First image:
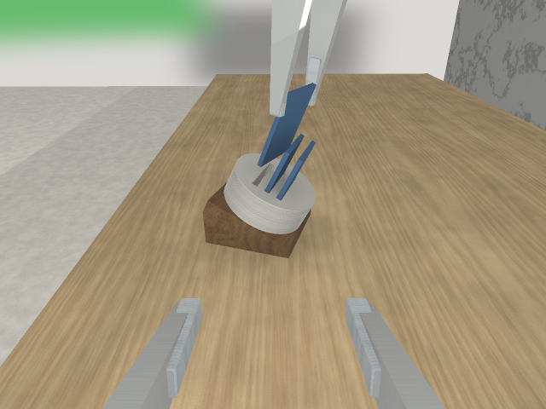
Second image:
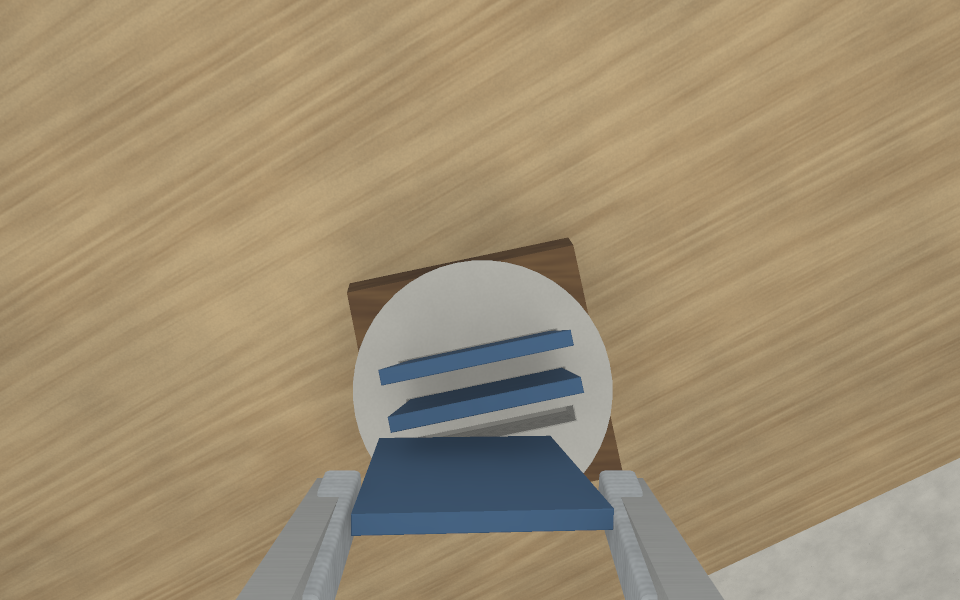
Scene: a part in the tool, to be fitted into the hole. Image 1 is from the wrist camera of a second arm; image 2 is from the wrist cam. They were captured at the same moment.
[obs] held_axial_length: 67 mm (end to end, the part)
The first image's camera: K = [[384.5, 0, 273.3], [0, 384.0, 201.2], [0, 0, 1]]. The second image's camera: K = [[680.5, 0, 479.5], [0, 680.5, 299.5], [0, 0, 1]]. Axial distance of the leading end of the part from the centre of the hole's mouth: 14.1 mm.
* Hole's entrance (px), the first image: (264, 173)
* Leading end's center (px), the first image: (273, 157)
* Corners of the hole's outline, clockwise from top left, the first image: (270, 162), (274, 164), (256, 186), (252, 183)
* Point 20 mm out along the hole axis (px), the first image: (273, 155)
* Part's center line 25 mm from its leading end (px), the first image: (283, 133)
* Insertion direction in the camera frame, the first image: [-0.41, 0.73, 0.54]
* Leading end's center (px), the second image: (465, 443)
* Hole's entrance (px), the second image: (495, 429)
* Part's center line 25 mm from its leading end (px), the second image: (470, 465)
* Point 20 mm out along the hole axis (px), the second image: (495, 439)
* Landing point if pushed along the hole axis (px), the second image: (467, 436)
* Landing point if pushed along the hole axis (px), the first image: (267, 169)

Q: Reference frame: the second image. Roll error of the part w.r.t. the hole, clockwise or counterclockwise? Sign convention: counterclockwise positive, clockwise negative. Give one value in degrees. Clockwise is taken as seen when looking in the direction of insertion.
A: -12

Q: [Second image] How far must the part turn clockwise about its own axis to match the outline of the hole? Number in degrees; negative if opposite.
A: -12

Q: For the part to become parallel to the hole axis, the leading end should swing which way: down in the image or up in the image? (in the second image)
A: Down

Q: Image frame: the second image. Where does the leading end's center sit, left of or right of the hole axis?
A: Left

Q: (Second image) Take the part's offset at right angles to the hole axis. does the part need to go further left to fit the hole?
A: no

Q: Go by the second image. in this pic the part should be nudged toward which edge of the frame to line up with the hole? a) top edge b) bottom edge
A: a
